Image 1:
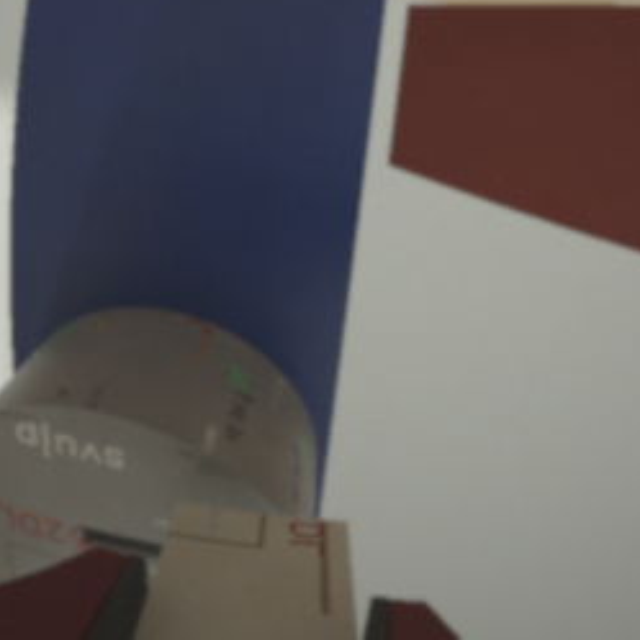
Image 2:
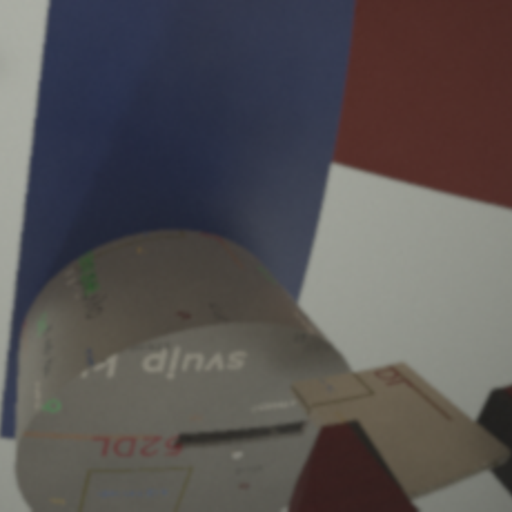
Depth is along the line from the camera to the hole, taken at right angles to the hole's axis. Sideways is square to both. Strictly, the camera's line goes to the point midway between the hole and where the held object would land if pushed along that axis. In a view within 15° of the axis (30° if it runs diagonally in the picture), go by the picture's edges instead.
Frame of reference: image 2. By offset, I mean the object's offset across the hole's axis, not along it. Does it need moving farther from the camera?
Yes.

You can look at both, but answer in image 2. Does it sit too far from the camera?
No.

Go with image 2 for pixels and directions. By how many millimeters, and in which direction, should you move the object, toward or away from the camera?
1.4 mm away from the camera

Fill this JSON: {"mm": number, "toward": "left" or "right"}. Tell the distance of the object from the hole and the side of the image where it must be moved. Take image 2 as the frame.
{"mm": 21.2, "toward": "left"}

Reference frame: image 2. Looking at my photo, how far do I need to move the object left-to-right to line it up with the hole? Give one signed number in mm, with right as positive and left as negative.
-21.2 mm

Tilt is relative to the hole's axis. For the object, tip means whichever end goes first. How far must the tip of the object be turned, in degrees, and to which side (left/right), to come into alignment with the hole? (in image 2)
2.0 degrees, right
